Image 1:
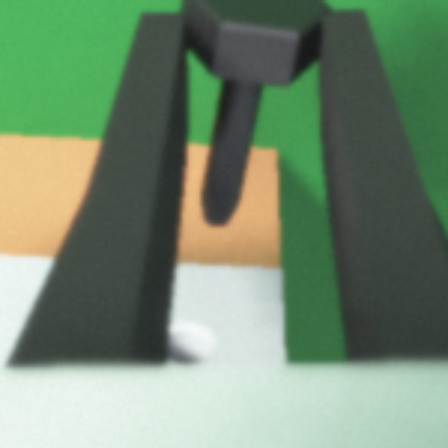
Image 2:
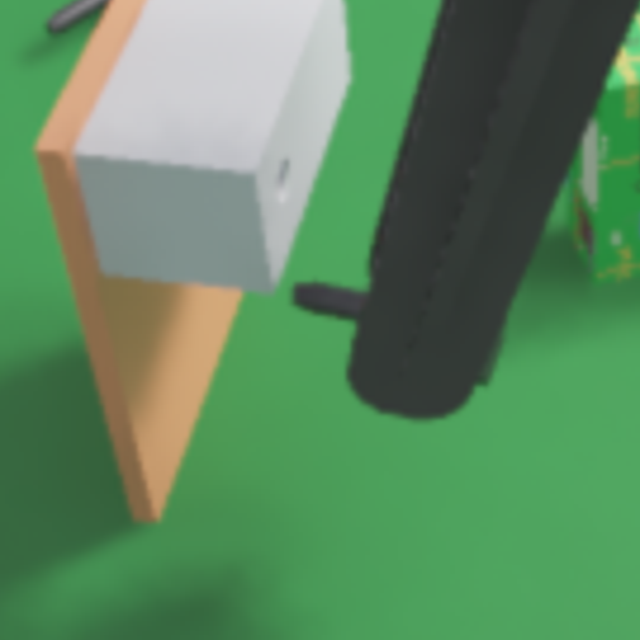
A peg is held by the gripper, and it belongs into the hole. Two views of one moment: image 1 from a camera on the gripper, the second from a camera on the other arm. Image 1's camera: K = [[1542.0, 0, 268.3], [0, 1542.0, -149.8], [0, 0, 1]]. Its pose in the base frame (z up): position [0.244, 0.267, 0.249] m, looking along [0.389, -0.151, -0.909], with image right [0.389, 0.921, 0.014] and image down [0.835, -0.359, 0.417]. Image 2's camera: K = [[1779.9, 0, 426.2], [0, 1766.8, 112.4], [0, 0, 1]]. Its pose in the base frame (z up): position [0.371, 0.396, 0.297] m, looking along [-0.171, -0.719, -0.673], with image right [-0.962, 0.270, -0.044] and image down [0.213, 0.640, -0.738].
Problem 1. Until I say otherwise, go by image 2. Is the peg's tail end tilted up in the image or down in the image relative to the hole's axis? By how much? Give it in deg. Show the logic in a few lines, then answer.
Leading end at [294, 293]
10 mm back along its center line: [358, 306]
If it were straight, that would be at [359, 301]
The difference has a component of 5.0 px down in the image
At about 6.73 px/mm, that's 5.0 / 6.73 = 0.7 mm
Its tail end leans asin(0.7 / 10) = 4° that way, so its leading end points up in the image
Final answer: Down, 4°
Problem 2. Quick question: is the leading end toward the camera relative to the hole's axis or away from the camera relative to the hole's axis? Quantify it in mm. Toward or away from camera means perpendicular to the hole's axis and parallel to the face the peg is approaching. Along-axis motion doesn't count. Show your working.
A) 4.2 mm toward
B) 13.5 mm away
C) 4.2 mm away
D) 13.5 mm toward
Image 2: leading end at [294, 293], hole at [283, 180]
Image 1: leading end at [216, 218], hole at [185, 343]
Let g be the gap along the axis, d the offset away from image 2's camera, and s the offset downward in image 2
s ≈ 16.3 mm
In image 2 it looks 3.5 mm out along the axis: 0.97 g + 0.25 d - 0.01 s = 3.5
In image 1 it looks 2.7 mm across the axis (right is positive): -0.68 d + 0.73 s = 2.7
Solving: g = 0.3 mm, d = 13.5 mm
Final answer: B
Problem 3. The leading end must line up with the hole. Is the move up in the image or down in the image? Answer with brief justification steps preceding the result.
Leading end at [294, 293], hole at [283, 180]
Gap along the axis ≈ 0.3 mm
Pushed straight in, it lands at [292, 293]
Its miss has a component of 111.2 px down in the image
Scale that way ≈ 6.82 px/mm
Offset = 111.2 / 6.82 = 16.3 mm
Final answer: Up
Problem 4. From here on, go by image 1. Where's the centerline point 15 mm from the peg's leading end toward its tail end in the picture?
[236, 114]
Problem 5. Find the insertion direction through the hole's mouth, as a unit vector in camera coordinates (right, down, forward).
[-0.07, 0.91, 0.42]
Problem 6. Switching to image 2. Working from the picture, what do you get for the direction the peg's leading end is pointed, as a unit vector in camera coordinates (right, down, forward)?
[-0.96, -0.17, 0.24]
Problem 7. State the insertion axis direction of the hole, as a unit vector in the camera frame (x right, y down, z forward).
[-0.98, -0.10, 0.17]
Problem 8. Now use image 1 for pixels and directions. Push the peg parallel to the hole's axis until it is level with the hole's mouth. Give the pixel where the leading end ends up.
[216, 220]
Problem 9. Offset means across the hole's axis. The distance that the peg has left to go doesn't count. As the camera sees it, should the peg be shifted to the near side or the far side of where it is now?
the near side
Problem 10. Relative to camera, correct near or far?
Near
